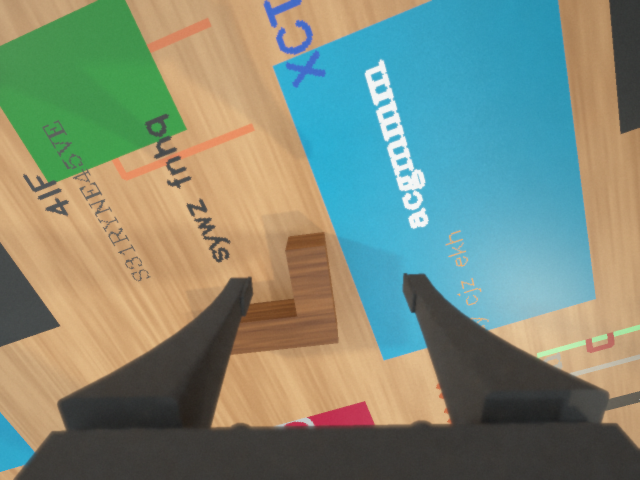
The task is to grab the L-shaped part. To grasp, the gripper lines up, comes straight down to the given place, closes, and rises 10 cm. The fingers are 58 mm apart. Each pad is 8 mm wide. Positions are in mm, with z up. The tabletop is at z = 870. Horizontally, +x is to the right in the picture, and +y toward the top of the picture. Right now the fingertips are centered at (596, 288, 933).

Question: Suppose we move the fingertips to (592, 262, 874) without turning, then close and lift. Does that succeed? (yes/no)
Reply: yes

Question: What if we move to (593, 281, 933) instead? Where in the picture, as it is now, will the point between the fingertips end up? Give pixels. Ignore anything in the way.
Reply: (319, 299)
